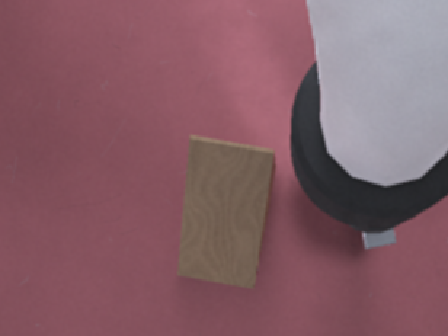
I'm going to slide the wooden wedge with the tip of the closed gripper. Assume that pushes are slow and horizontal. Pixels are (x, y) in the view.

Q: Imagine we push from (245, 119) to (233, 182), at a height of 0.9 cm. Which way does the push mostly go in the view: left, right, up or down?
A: down

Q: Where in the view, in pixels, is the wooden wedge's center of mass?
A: (228, 199)

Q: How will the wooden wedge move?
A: It slides along with almost no turn.
